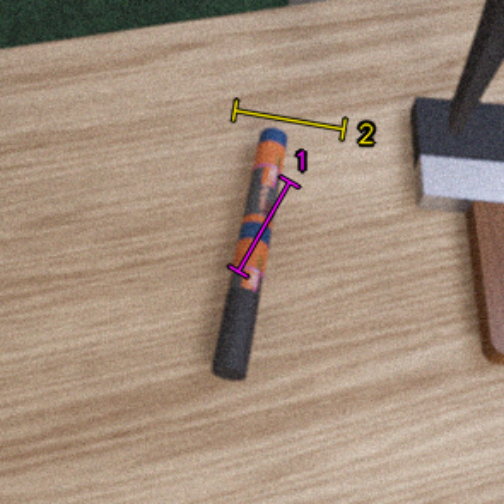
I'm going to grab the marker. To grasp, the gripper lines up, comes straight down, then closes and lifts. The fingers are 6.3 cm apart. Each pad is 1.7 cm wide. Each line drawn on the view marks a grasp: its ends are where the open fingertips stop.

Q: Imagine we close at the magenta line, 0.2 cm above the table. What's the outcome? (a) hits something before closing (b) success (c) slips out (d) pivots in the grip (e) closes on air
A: a
